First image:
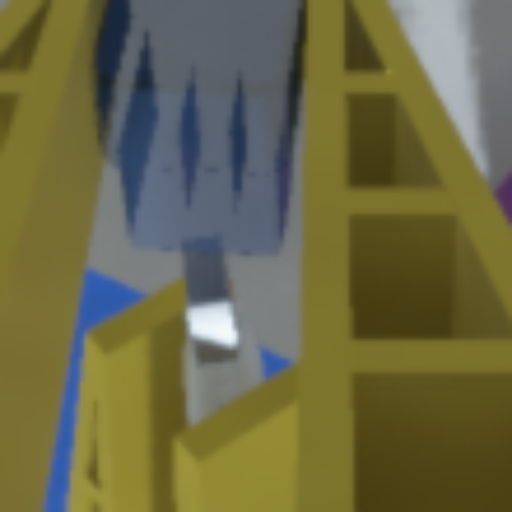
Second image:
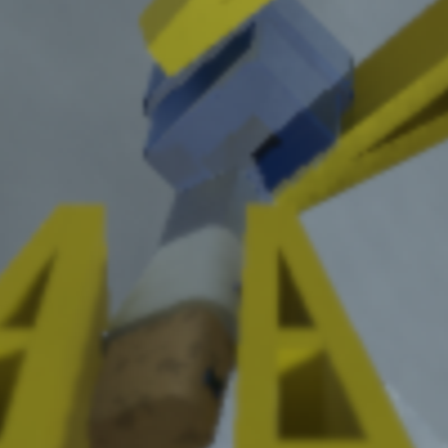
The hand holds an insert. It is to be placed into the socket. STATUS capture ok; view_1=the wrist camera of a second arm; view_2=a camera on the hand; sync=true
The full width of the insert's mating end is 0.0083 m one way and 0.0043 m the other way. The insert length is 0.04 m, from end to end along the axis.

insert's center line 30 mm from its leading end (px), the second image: (166, 368)
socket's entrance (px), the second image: (240, 151)
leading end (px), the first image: (204, 269)
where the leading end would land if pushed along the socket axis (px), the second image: (227, 138)
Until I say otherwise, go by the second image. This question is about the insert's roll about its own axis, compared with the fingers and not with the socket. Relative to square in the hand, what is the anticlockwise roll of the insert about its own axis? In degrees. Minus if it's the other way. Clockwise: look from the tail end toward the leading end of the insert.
31
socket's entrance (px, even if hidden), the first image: (217, 181)
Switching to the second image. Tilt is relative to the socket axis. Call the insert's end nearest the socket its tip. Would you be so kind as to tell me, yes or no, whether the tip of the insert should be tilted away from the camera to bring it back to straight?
Yes
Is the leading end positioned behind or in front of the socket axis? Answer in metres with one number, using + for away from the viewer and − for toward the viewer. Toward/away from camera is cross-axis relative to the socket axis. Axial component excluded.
-0.0015
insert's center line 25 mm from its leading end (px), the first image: (224, 388)
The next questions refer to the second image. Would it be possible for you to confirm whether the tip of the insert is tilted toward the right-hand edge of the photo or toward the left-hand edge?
It is tilted toward the right-hand edge.
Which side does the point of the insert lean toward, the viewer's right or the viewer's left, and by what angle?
The viewer's right, 4°
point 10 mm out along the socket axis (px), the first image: (224, 247)
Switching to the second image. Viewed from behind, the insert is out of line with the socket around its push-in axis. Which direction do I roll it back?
Counterclockwise
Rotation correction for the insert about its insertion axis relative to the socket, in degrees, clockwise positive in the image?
-13
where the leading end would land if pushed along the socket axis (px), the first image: (195, 181)
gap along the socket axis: 0.0136 m
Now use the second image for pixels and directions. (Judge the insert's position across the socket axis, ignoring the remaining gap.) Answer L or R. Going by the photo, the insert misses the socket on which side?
L
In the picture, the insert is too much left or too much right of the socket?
Too much left
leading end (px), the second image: (218, 193)
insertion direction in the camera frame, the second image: [0.03, -0.47, 0.88]
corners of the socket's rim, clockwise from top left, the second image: (198, 160), (253, 114), (282, 142), (227, 187)
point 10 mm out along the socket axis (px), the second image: (234, 192)
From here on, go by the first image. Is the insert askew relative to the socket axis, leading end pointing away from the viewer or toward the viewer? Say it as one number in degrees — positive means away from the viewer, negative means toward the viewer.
-7
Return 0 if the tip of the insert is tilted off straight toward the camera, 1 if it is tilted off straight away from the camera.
0
